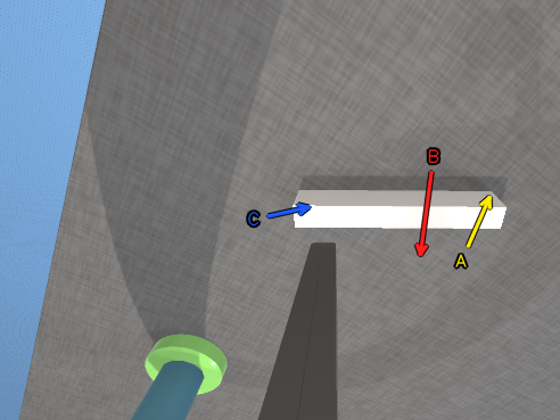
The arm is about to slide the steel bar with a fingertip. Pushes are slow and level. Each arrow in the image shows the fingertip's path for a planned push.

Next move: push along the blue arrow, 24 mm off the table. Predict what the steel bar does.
It slides along with almost no turn.
